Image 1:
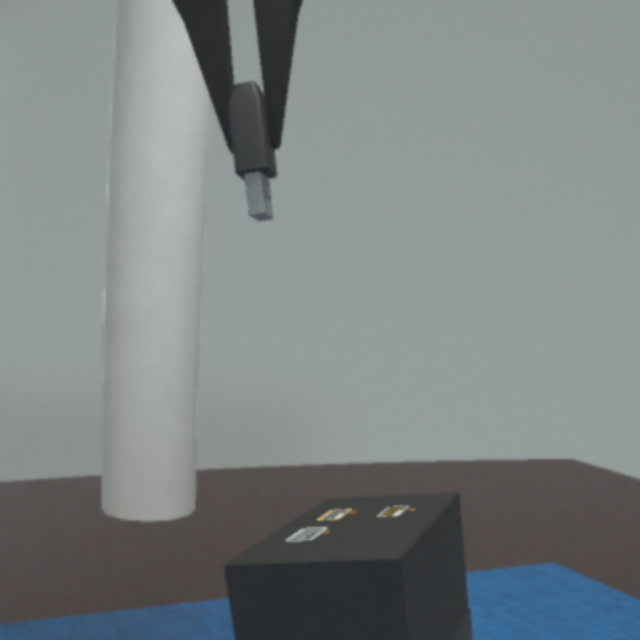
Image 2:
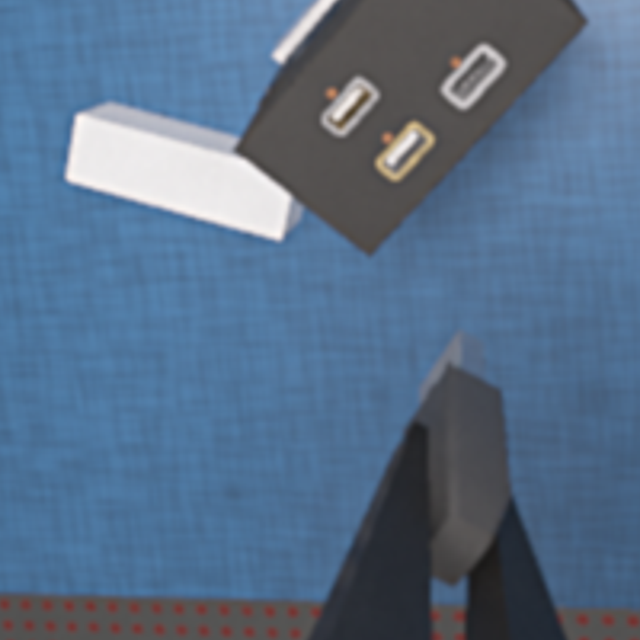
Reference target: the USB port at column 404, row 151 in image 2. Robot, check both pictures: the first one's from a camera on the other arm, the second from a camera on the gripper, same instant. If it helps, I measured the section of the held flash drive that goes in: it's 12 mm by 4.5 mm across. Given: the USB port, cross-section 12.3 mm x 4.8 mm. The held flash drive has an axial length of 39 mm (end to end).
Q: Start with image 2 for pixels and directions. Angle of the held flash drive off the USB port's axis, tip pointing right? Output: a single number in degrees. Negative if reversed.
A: +1
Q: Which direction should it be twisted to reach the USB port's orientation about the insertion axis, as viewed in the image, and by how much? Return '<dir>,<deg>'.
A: clockwise,10
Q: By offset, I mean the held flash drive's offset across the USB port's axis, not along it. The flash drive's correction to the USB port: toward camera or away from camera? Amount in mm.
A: Toward camera, 3.3 mm.
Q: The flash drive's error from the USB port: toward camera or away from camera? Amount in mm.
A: Away from camera, 3.3 mm.
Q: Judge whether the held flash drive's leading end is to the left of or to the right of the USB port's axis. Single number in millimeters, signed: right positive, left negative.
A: +10.0
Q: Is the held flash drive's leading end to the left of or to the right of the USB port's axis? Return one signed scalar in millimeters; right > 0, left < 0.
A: +10.0
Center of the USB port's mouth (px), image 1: (335, 514)
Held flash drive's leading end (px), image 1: (261, 217)
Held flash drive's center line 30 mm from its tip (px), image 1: (250, 114)
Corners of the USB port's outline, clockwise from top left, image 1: (320, 519), (333, 510), (349, 509), (336, 518)
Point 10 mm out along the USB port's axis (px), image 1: (331, 479)
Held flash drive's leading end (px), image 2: (452, 364)
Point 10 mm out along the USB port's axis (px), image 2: (403, 167)
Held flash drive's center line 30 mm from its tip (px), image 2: (452, 500)
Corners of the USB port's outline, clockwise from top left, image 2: (414, 126), (429, 139), (395, 176), (380, 164)
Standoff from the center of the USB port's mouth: 84.5 mm
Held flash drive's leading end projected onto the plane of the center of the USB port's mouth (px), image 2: (446, 166)
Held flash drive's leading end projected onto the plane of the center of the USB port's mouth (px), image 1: (297, 519)
